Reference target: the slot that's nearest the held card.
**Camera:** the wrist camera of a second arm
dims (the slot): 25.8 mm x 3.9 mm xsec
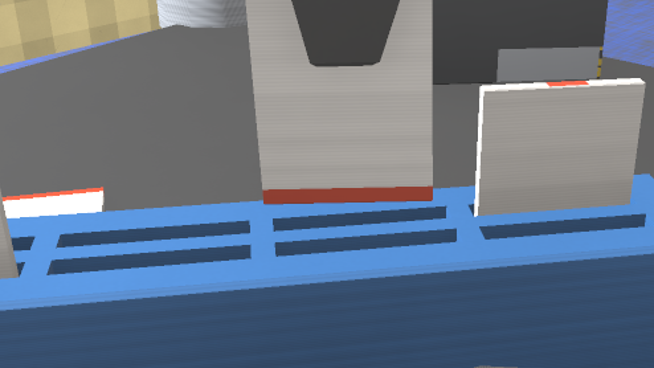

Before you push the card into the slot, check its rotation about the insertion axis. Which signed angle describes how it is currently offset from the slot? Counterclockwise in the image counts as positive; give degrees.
-9°
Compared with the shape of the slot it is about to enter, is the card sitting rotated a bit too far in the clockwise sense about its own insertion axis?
Yes
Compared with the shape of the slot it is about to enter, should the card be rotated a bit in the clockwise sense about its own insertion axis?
No
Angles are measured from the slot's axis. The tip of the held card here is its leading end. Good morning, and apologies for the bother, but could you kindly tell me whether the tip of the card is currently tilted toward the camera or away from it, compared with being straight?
Toward
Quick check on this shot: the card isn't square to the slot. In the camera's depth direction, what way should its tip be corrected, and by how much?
Away from the camera, 2°
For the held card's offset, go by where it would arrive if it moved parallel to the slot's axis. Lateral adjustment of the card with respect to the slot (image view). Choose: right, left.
Right
